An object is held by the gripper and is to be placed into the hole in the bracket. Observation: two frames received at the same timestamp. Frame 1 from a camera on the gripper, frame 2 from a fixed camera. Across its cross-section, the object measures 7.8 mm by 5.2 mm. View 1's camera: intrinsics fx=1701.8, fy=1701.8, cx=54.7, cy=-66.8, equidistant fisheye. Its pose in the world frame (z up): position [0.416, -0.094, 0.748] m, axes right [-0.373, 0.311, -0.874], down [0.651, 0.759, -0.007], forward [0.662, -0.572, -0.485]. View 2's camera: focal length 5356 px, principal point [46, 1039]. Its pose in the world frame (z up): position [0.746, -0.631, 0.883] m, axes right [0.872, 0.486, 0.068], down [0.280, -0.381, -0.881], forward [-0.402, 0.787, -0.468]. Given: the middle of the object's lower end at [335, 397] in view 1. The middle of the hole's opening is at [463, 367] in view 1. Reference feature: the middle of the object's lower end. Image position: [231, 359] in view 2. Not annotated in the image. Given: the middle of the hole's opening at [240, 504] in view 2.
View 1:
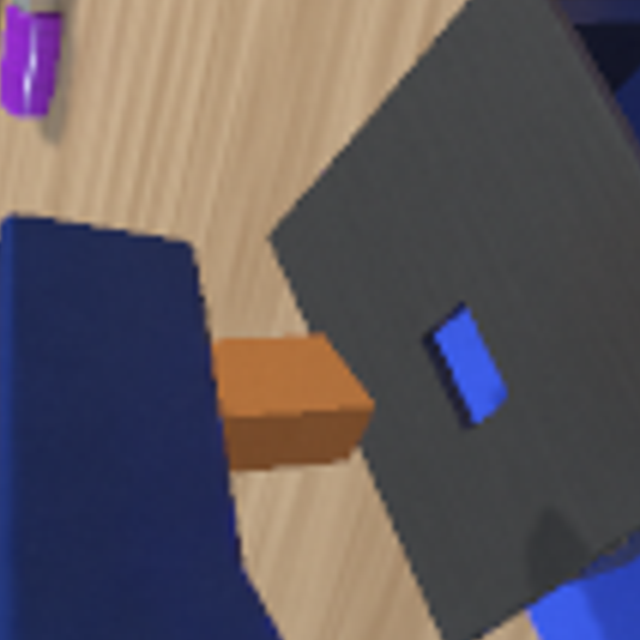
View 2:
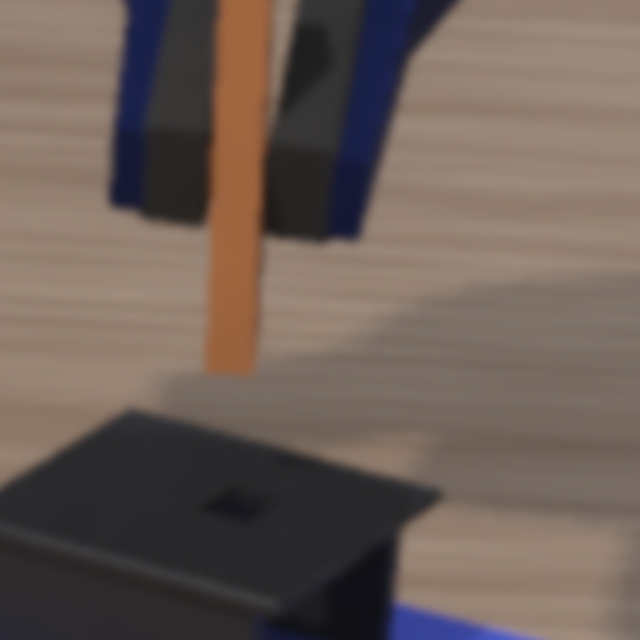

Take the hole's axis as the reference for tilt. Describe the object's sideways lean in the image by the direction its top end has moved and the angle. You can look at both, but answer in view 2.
Left, 2°
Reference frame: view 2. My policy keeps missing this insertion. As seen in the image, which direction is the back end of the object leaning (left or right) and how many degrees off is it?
Left, 2 degrees
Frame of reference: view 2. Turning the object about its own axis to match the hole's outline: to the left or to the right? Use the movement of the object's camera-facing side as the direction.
left
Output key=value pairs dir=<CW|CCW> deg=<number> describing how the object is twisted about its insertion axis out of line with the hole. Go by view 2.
dir=CCW deg=22
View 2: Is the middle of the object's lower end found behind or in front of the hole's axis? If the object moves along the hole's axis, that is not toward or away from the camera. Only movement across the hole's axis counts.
behind
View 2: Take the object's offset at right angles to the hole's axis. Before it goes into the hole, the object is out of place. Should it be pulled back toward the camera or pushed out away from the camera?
Pulled back
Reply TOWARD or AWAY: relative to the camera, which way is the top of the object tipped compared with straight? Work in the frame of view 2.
TOWARD
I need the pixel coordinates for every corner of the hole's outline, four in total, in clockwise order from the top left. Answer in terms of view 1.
[420, 338], [462, 299], [508, 397], [464, 434]
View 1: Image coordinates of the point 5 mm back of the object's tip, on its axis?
[276, 402]
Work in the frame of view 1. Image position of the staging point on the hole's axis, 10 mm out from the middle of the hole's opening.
[364, 386]
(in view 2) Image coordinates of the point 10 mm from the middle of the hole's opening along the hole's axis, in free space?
[248, 419]
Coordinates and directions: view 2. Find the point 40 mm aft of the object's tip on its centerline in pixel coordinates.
[246, 15]
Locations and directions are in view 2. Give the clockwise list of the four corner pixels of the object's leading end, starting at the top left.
[212, 342], [259, 346], [252, 376], [204, 372]
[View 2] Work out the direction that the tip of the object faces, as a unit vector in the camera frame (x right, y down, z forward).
[-0.02, 0.84, 0.54]
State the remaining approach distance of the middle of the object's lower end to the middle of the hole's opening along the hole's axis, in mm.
15.7 mm
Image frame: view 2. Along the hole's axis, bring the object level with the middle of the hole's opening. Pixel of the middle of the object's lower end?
[220, 491]
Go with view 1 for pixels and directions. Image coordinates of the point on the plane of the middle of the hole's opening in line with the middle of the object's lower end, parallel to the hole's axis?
[497, 365]
